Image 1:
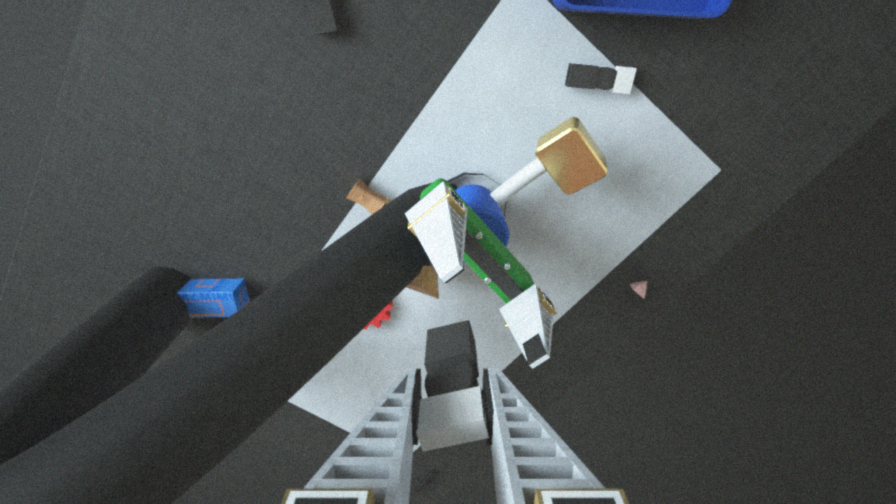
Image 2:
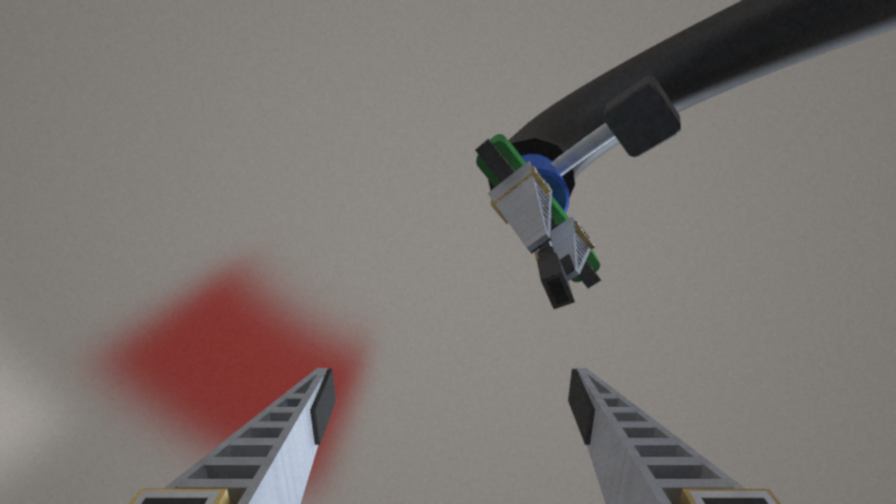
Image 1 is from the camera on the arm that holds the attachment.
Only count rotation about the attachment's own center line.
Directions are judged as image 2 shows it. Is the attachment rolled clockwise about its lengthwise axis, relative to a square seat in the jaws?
Yes

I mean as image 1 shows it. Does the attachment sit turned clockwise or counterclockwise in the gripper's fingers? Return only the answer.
Counterclockwise
